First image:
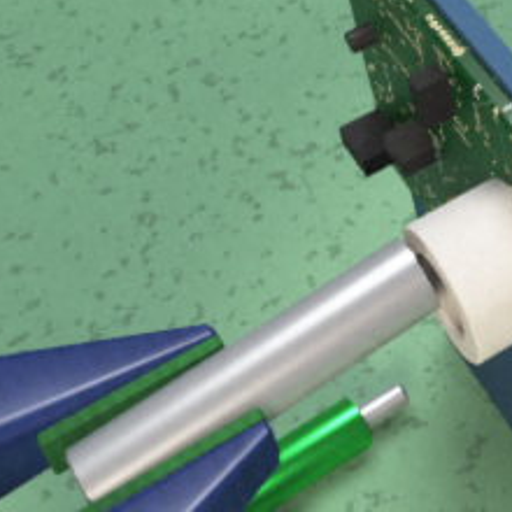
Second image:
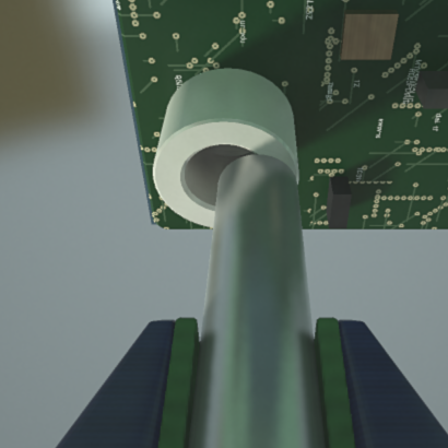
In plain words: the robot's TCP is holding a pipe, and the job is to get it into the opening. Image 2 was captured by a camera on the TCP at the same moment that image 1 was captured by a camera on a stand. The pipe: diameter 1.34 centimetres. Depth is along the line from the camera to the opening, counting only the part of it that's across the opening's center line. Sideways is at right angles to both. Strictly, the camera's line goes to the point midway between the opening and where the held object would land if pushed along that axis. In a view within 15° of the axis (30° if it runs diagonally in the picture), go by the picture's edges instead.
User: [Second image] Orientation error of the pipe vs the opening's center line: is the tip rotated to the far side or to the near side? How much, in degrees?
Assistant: 6 degrees to the far side
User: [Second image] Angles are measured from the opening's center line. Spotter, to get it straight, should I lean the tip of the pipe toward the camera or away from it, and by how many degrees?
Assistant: Toward the camera, 6°
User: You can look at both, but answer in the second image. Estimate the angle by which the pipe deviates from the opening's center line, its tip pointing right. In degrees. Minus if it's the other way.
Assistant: 0
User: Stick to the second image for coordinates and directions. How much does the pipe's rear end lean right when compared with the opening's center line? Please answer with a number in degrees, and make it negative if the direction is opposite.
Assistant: 0
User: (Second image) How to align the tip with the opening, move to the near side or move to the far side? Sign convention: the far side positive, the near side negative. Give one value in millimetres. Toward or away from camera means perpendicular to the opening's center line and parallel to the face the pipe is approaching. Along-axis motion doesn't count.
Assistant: -1
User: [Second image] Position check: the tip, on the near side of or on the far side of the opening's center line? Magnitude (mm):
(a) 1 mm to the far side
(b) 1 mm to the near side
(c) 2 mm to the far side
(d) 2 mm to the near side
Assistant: a
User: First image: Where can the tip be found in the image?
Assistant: x=418, y=272
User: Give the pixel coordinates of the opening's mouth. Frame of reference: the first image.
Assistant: x=440, y=295
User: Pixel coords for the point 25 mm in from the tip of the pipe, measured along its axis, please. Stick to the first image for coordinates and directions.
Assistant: x=278, y=364
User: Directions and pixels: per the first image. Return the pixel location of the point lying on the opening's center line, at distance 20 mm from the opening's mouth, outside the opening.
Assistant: x=325, y=362
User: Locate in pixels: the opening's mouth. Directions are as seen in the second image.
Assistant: x=226, y=179
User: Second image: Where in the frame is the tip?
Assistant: x=257, y=187
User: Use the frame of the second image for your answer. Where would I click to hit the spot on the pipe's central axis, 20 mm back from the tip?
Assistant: x=257, y=275
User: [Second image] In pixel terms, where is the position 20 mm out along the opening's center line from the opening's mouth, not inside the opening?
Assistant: x=219, y=275
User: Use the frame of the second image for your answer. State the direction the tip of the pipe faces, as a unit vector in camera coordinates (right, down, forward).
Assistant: [0.00, -0.52, 0.85]
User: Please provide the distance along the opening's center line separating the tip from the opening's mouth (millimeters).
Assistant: 1
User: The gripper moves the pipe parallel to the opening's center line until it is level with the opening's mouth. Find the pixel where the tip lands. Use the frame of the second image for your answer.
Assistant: x=257, y=184
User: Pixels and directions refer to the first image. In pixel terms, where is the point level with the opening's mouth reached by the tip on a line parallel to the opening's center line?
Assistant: x=423, y=269
